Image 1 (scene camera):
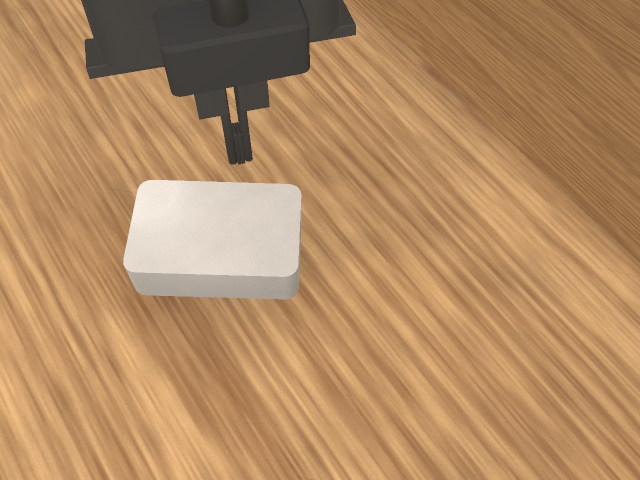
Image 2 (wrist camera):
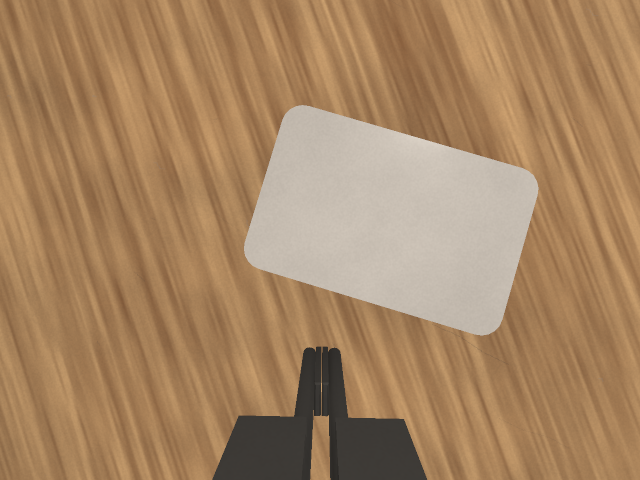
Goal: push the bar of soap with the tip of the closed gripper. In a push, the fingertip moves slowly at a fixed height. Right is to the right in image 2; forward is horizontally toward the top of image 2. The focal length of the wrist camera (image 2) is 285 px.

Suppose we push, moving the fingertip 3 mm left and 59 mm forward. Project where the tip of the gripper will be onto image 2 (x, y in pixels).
(313, 192)

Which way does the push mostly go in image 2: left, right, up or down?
up

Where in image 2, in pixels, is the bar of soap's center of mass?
(382, 222)

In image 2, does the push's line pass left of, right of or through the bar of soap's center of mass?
Left of it

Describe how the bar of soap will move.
It slides, and turns clockwise by about 35° (seen from above).
